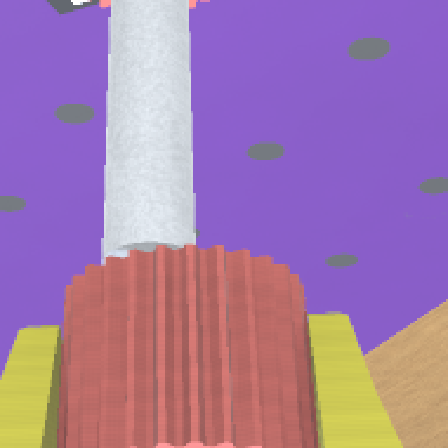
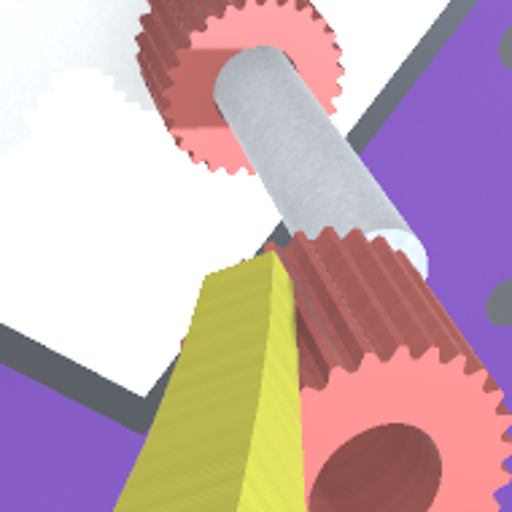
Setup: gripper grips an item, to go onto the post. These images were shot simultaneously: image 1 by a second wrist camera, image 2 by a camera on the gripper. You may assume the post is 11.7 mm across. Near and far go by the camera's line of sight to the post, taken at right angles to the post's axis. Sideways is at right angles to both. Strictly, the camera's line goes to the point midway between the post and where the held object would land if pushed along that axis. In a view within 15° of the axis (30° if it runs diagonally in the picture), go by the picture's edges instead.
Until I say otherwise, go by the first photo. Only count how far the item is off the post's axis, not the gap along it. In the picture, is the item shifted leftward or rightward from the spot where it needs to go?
It's shifted rightward.

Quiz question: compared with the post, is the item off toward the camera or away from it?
Toward it

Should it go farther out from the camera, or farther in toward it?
Farther out from the camera, 10 mm.
